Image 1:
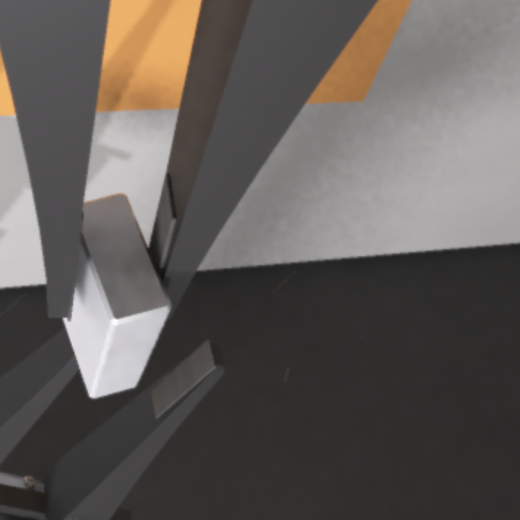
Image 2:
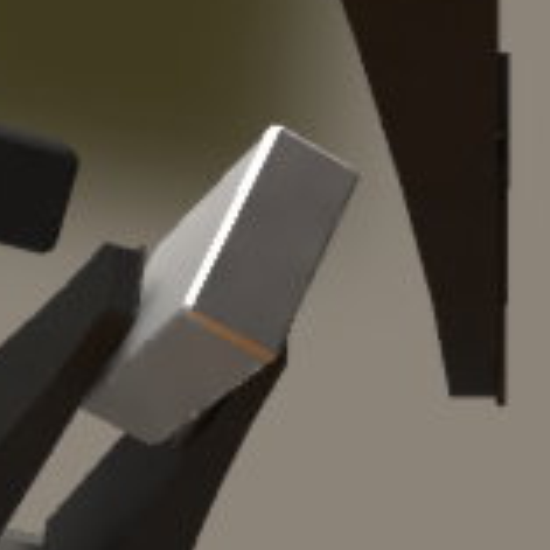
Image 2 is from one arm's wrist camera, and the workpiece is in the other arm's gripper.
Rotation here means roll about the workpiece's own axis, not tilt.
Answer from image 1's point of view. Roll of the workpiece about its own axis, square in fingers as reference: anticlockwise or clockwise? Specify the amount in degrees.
16° anticlockwise

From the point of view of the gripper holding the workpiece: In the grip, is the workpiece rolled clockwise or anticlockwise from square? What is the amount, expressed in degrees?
16° anticlockwise

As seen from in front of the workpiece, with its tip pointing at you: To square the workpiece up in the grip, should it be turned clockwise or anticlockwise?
anticlockwise

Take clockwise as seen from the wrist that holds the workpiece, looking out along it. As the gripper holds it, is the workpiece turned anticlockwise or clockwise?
anticlockwise
